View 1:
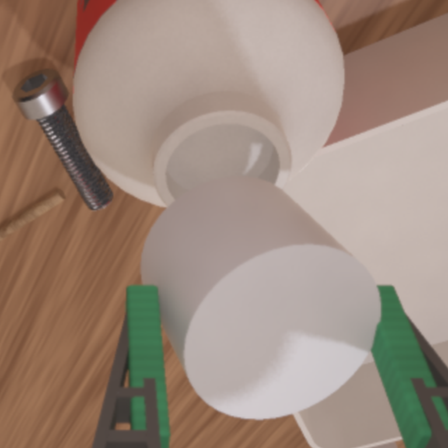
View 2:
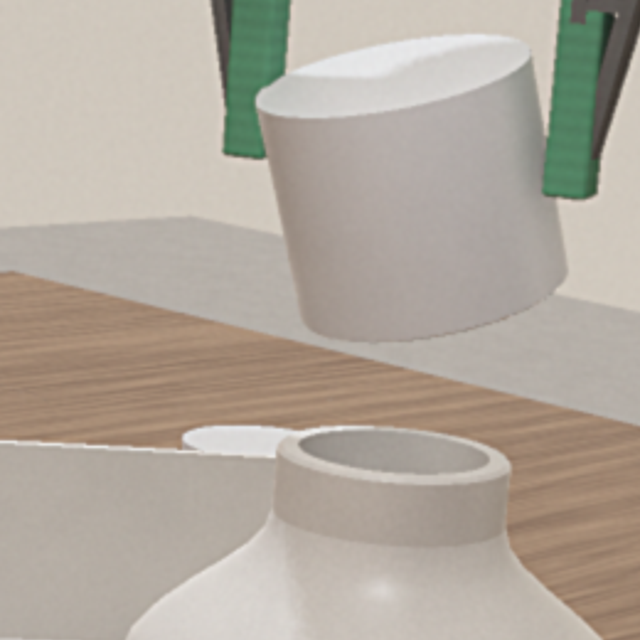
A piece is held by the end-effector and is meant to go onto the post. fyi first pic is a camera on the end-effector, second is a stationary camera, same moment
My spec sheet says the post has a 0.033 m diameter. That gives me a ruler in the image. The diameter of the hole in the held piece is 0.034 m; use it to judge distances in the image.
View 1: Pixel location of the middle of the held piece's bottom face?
(224, 256)
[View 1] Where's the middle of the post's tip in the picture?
(222, 172)
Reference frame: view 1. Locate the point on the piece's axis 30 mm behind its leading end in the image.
(279, 331)
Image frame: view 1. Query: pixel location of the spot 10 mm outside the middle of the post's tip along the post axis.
(227, 198)
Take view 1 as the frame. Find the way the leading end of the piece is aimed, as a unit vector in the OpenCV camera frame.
[-0.20, -0.46, 0.86]
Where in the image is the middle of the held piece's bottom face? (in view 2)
(434, 292)
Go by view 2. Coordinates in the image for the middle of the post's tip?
(394, 451)
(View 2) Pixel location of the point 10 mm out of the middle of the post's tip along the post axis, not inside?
(400, 381)
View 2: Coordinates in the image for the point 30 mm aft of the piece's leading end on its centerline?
(395, 88)
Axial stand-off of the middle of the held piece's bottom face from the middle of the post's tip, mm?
21.9 mm
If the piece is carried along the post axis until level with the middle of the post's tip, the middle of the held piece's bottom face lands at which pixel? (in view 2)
(421, 444)
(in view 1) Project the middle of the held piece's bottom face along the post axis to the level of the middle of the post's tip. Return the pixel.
(212, 196)
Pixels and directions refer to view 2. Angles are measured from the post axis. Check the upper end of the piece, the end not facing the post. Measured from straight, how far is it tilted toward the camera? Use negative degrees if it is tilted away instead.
10°
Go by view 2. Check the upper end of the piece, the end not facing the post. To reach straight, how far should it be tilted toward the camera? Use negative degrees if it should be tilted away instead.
-10°
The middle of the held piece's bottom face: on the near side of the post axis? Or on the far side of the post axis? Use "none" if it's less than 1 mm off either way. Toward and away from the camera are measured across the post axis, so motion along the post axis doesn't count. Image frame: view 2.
far side
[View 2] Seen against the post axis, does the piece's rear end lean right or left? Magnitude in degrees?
left, 15°
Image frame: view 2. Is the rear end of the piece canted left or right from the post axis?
left
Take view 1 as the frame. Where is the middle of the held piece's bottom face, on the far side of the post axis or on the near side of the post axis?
far side
